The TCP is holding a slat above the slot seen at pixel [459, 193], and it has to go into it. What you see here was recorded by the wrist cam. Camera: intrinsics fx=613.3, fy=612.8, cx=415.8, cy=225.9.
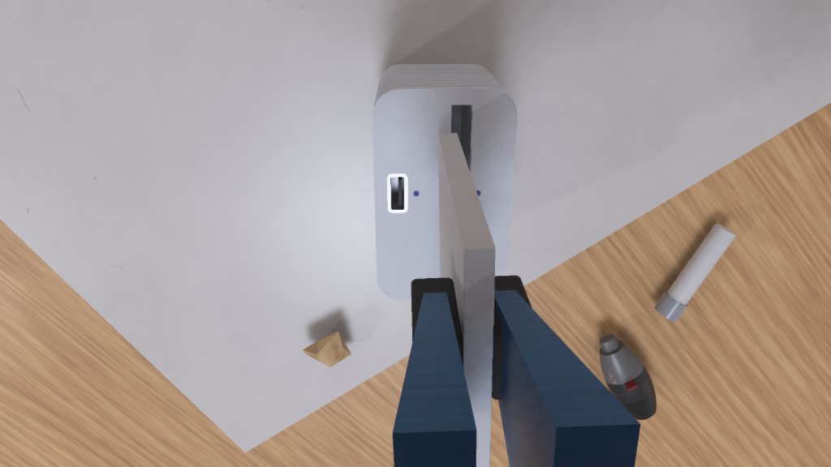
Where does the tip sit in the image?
(448, 218)
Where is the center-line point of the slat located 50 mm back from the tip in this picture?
(460, 284)
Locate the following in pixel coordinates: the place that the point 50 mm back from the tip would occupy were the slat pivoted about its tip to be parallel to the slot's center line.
(460, 284)
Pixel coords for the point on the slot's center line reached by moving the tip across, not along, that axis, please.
(460, 195)
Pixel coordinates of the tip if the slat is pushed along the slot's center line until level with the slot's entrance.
(447, 215)
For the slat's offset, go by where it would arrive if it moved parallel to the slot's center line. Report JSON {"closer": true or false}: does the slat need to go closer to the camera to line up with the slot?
{"closer": true}
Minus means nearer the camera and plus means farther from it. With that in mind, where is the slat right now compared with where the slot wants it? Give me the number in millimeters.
+7.4 mm
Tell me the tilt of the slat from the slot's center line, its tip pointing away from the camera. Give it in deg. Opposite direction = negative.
0
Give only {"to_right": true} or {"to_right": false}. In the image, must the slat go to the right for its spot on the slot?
{"to_right": true}
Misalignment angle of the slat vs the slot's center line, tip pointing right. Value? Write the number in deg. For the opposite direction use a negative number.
0
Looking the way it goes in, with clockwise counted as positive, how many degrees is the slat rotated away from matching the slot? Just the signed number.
-2
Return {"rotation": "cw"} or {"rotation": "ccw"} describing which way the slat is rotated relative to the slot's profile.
{"rotation": "ccw"}
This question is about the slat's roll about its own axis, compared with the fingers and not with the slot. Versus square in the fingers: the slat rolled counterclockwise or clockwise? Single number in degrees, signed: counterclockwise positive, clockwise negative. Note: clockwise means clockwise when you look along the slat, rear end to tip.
0
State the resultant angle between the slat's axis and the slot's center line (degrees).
0°
